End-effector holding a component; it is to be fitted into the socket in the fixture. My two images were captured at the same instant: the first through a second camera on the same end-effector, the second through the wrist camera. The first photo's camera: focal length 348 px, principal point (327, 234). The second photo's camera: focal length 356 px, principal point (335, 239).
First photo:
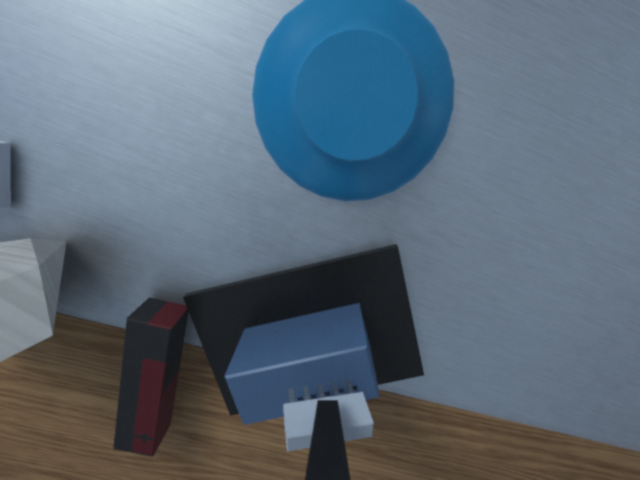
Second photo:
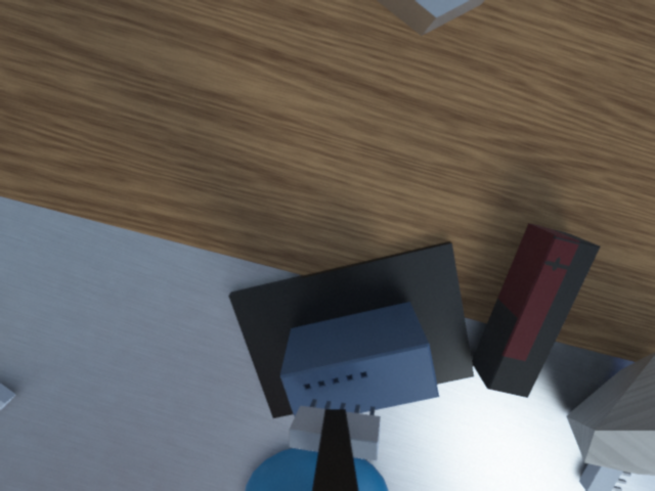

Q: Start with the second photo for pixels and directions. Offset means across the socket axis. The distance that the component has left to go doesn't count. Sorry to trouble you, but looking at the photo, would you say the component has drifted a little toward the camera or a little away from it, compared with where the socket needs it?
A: away
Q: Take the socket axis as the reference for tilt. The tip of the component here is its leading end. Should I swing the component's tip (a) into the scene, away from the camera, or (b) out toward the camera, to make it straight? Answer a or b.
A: b
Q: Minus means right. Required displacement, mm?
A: 2.6 mm
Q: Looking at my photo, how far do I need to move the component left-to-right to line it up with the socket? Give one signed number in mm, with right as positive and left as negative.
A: -2.6 mm
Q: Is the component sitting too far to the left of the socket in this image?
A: No
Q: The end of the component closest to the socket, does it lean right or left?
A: It leans right.
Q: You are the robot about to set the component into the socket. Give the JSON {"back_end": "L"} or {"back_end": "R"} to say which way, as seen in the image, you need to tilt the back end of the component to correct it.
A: {"back_end": "R"}
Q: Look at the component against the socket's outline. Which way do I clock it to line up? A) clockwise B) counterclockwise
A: B
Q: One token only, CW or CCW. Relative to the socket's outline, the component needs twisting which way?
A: CCW
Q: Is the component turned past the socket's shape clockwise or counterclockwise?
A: clockwise
